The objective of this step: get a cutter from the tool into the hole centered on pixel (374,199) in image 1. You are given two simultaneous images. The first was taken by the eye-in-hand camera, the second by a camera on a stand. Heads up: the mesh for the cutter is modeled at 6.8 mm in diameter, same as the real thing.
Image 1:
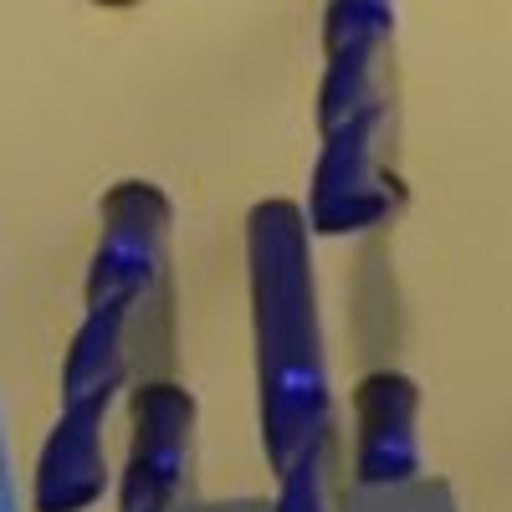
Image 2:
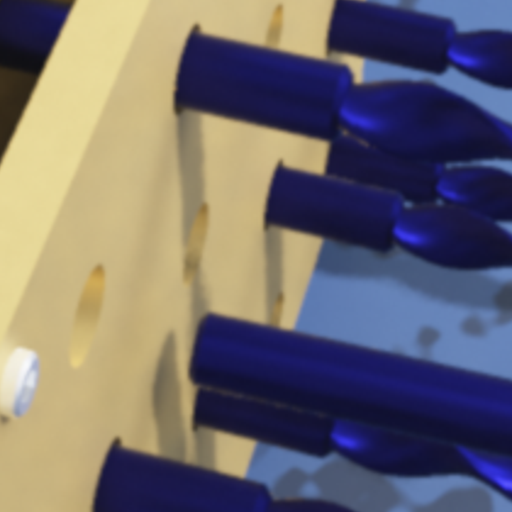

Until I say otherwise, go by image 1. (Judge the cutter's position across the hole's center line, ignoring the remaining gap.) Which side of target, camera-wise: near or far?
Far.
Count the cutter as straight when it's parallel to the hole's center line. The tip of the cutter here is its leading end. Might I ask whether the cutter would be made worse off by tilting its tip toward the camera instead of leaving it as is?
Yes
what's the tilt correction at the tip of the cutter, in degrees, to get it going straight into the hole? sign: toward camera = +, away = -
-6°
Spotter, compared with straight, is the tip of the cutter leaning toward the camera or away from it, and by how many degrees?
Toward the camera, 6°
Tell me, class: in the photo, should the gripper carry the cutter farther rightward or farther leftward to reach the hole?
It should carry it farther rightward.
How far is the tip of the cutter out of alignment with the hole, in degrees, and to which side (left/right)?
6 degrees, left
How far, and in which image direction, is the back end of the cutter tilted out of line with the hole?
6° to the right
